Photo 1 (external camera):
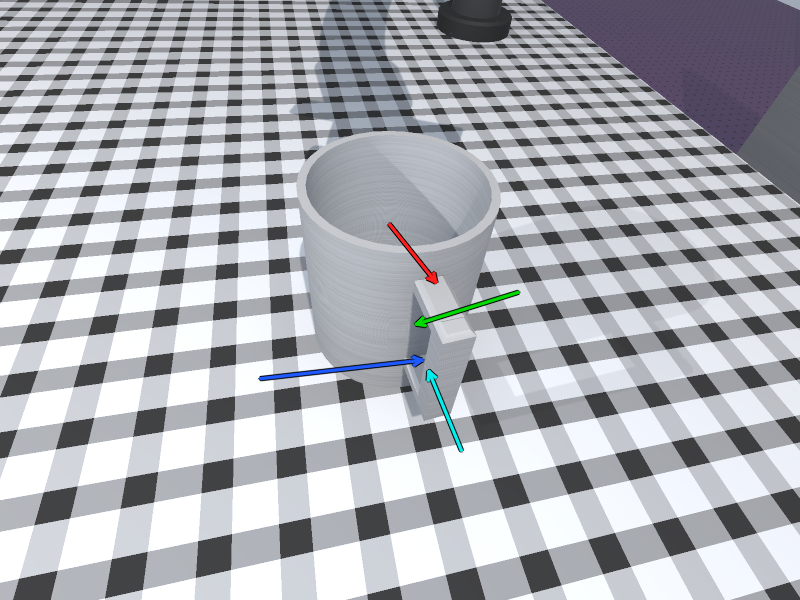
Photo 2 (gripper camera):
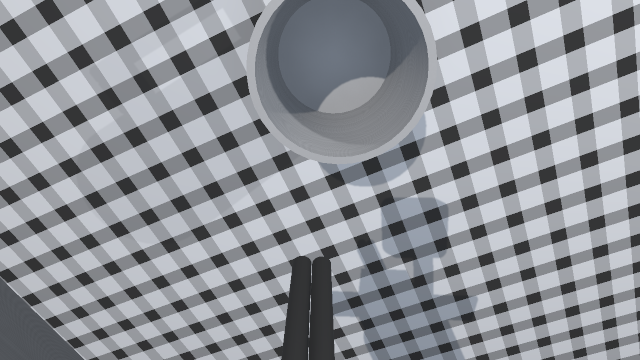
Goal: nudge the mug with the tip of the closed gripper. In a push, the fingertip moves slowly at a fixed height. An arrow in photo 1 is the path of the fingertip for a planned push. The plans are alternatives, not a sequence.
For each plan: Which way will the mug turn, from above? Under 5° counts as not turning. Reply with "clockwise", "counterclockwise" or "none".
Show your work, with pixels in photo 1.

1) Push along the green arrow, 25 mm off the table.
Center of mass: [396, 283]
Path: [518, 292] to [416, 324]
Looking along the push, its line passes 17 mm left of the center of mass.
Pushing on the left turns it clockwise.
Answer: clockwise

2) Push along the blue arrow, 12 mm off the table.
Center of mass: [396, 283]
Path: [260, 378] to [421, 360]
Looking along the push, its line passes 27 mm right of the center of mass.
Pushing on the right turns it counterclockwise.
Answer: counterclockwise
